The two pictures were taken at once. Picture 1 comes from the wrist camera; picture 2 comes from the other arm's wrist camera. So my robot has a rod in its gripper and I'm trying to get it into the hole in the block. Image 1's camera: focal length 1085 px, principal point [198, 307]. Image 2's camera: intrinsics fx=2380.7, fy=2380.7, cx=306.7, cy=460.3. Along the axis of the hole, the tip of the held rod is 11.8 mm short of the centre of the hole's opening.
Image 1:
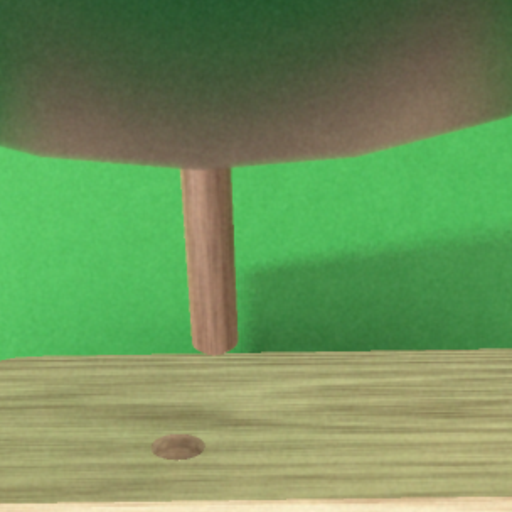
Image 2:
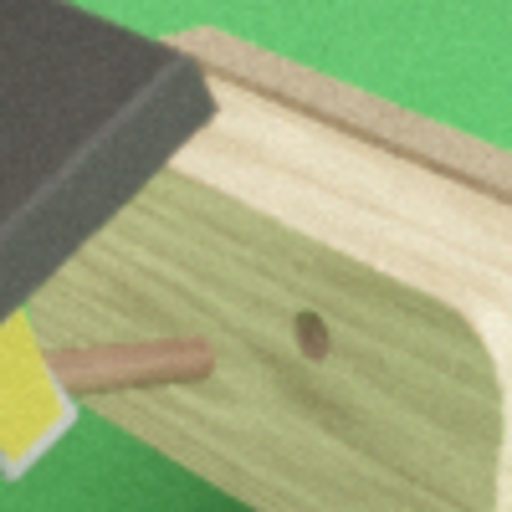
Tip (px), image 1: [215, 344]
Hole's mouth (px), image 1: [177, 446]
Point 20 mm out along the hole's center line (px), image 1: [173, 275]
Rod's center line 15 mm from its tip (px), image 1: [208, 222]
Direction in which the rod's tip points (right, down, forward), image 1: [0.05, 0.83, 0.56]
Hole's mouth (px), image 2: [311, 336]
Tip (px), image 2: [202, 357]
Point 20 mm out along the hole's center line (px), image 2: [167, 388]
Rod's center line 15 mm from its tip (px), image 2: [96, 370]
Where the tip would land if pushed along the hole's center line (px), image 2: [285, 328]
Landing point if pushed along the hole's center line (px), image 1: [216, 443]
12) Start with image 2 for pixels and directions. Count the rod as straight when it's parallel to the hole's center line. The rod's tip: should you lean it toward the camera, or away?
toward
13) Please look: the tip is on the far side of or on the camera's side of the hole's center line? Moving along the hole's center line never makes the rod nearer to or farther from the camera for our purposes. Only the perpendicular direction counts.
Far side
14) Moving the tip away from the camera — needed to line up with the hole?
No
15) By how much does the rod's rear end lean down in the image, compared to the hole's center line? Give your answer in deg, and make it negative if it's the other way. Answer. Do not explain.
-10
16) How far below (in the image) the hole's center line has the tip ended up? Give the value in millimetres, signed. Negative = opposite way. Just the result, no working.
-1.8
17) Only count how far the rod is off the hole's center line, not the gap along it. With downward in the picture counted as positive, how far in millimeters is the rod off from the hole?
-1.8 mm
